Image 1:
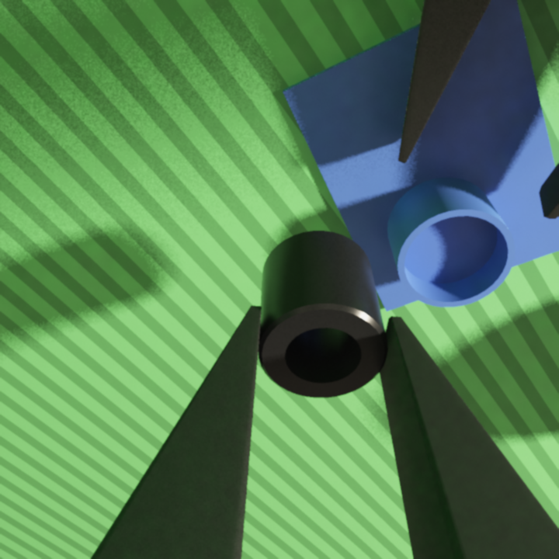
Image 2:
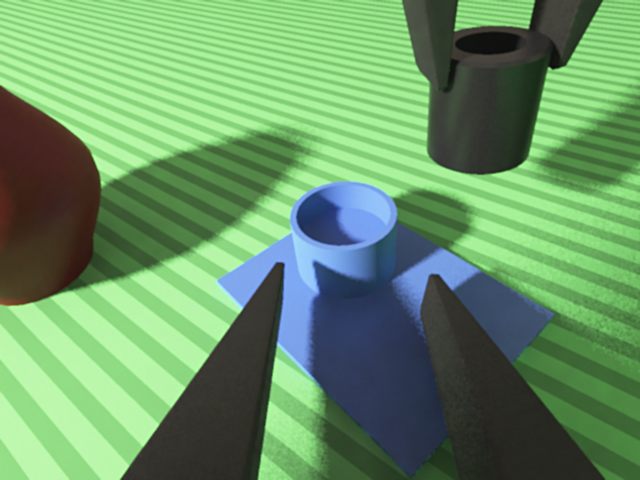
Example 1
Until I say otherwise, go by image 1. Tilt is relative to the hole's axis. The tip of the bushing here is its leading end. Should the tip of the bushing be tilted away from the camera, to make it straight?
Yes
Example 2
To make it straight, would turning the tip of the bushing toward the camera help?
No
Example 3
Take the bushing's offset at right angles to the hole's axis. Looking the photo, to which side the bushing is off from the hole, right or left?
Left
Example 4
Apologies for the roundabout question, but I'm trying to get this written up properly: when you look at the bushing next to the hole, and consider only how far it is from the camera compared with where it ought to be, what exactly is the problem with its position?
It's too close to the camera
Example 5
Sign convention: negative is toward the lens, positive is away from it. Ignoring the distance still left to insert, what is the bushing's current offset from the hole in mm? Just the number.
-16.6
